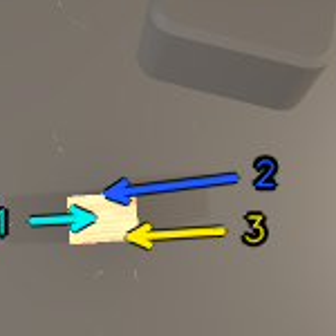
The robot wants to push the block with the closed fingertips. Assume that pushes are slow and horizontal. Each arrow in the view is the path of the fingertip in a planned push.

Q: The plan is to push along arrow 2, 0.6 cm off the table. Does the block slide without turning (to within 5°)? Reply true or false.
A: false
